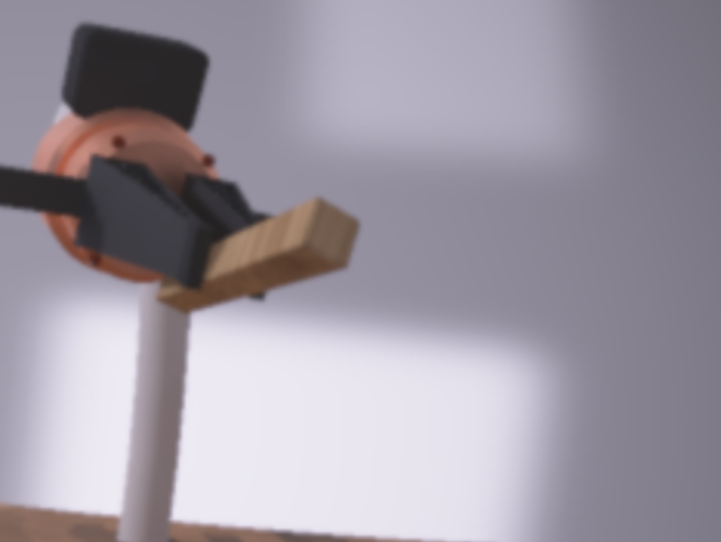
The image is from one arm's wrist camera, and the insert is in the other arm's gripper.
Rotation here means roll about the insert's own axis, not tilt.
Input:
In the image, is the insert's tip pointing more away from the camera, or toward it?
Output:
Toward
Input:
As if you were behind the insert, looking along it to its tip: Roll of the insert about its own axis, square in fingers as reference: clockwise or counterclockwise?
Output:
Counterclockwise
